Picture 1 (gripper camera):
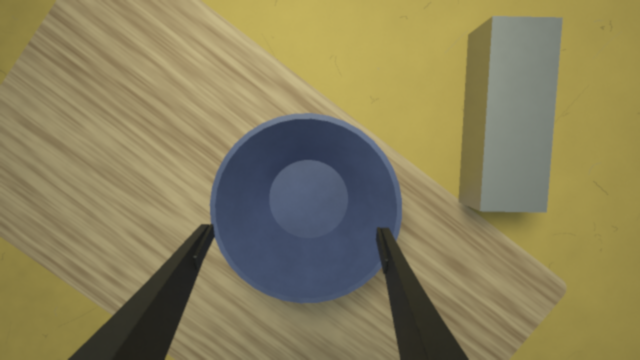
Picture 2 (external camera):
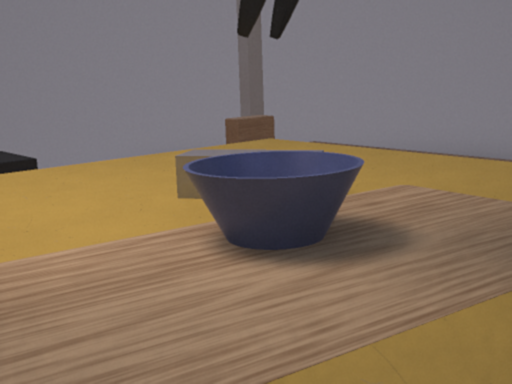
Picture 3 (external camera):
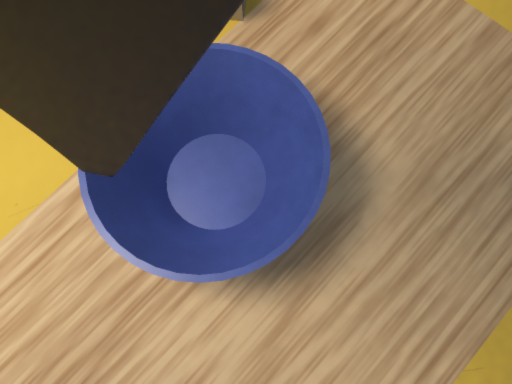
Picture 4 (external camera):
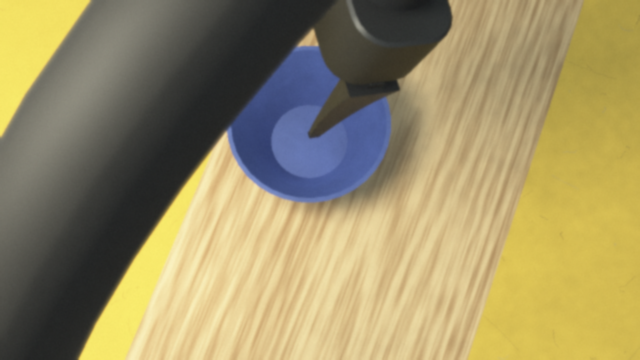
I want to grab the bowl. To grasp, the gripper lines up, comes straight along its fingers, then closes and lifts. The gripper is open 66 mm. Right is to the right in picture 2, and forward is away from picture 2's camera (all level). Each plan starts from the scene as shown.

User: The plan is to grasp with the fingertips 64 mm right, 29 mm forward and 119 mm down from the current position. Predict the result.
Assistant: A finger hits the bowl on the way in.

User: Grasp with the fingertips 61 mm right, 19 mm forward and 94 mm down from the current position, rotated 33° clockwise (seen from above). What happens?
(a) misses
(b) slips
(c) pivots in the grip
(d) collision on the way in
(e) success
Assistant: c

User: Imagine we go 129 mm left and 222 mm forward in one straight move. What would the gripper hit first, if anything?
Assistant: Nothing

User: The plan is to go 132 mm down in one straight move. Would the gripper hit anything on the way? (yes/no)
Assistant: yes

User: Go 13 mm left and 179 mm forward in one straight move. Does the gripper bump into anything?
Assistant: No.
